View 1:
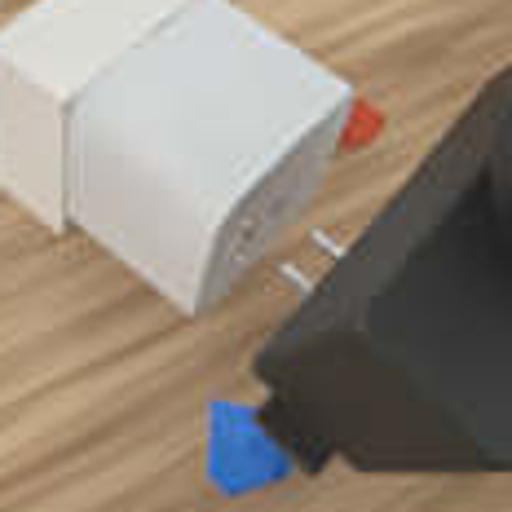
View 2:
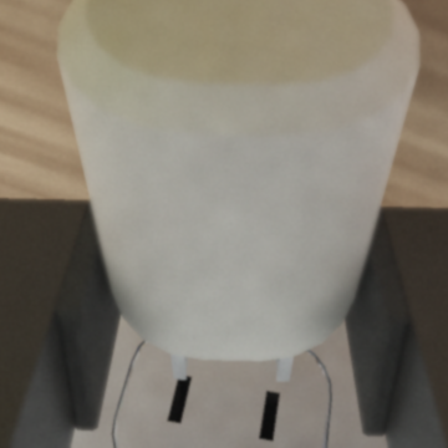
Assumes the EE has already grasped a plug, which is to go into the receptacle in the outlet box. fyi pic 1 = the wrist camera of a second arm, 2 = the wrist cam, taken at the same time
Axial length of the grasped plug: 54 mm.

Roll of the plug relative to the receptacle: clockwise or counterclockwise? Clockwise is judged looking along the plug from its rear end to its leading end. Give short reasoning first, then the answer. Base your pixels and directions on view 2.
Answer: Across its leading end, its midline runs from (176, 356) to (288, 358)
Matched to the receptacle, that would run from (177, 347) to (287, 367)
So it's rolled about 10° counterclockwise
=> Counterclockwise

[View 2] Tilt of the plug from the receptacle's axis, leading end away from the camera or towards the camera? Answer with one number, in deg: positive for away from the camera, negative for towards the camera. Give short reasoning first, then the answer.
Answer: Leading end at (232, 357)
50 mm back along its center line: (238, 52)
If it were straight, that would be at (238, 52)
The difference has a component of 0.0 px away from the camera
At about 8.91 px/mm, that's 0.0 / 8.91 = 0.0 mm
Its rear end leans asin(0.0 / 50) = 0° that way
=> 0

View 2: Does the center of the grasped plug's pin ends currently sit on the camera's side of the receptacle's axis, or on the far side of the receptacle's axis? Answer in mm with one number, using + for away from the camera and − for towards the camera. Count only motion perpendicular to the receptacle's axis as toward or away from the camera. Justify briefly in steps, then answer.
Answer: View 2: leading end at (232, 357), receptacle at (224, 406)
View 1: leading end at (296, 253), receptacle at (263, 220)
Let g be the gap along the axis, d the offset away from view 2's camera, and s the offset to the right in view 2
s ≈ 0.9 mm
In view 2 it looks 5.9 mm out along the axis: 0.37 g + 0.93 d - 0.01 s = 5.9
In view 1 it looks 12.3 mm out along the axis: 0.98 g + 0.19 d - 0.07 s = 12.3
Solving: g = 12.3 mm, d = 1.4 mm
=> 1.4
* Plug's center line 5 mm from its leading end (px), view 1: (311, 264)
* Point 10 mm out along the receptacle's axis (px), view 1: (292, 243)
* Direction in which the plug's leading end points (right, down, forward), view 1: [-0.74, -0.62, 0.27]
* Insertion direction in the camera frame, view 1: [-0.74, -0.62, 0.27]
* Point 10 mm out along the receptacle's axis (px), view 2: (224, 376)
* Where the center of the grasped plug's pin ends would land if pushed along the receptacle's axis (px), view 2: (231, 396)
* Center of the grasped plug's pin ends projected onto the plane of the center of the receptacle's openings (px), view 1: (261, 225)
